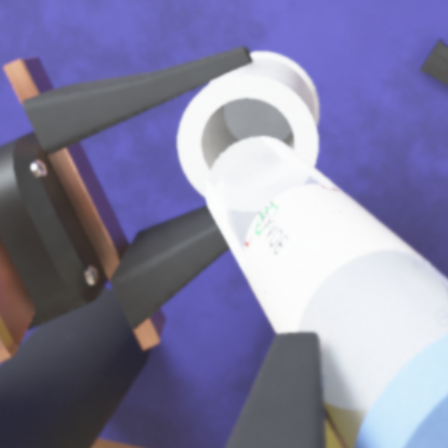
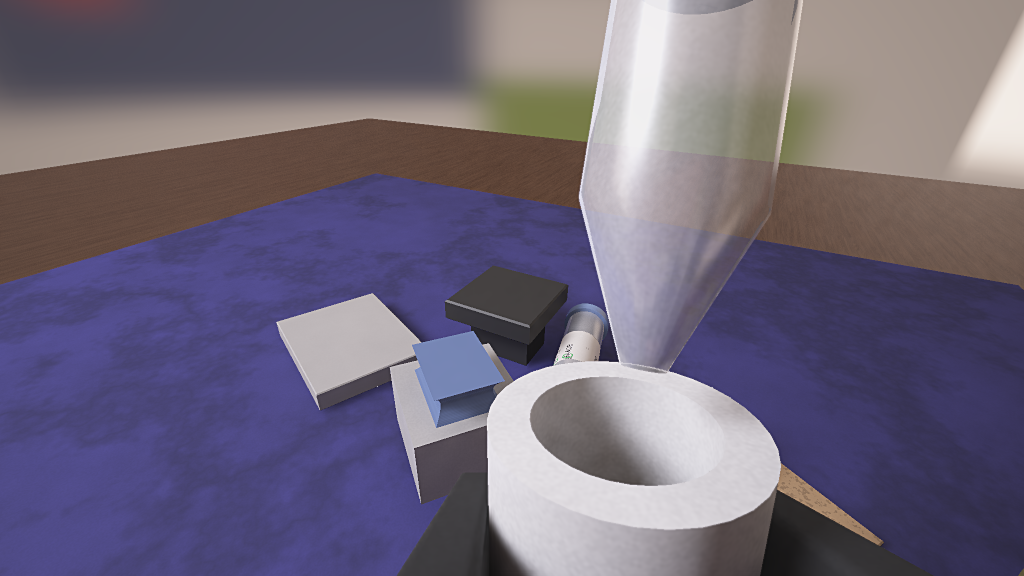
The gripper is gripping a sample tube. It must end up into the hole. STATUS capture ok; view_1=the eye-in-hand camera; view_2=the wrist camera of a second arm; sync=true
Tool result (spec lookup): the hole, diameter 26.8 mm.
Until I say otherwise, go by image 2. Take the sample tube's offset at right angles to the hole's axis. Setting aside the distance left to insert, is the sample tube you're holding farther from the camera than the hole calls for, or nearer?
Nearer
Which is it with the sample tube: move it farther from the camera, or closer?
Move it farther from the camera, 2.6 mm.
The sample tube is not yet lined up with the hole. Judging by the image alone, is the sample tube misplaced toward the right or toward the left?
Toward the right
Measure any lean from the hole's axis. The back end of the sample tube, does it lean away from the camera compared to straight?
Yes
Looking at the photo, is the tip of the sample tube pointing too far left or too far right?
It's pointing too far left.
